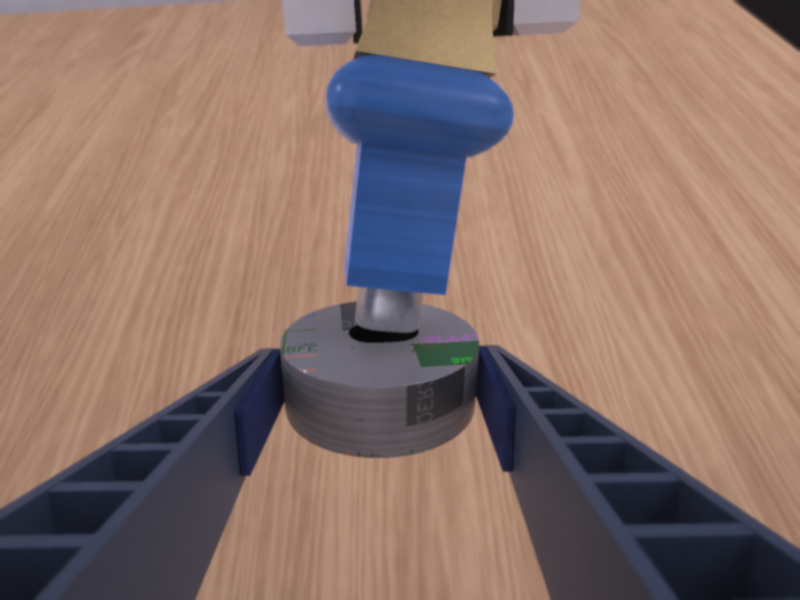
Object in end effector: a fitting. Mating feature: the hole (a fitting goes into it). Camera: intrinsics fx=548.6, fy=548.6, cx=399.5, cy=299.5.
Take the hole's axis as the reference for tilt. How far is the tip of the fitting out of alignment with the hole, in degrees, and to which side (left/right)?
7.1 degrees, left
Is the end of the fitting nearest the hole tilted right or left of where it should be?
left
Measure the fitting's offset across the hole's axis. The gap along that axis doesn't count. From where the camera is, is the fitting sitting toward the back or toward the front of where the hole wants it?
front
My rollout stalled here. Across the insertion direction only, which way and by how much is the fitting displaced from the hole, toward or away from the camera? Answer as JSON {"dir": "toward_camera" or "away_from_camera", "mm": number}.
{"dir": "toward_camera", "mm": 1.4}
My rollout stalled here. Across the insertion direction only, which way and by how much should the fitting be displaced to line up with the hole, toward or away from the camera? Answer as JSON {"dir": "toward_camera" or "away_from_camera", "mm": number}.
{"dir": "away_from_camera", "mm": 1.4}
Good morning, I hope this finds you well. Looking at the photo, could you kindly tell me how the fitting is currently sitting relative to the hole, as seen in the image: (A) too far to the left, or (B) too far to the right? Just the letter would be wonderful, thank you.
B
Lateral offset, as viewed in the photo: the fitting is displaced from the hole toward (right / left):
Right
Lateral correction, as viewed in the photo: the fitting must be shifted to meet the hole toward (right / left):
Left
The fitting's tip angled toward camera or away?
toward
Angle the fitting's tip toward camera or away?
away
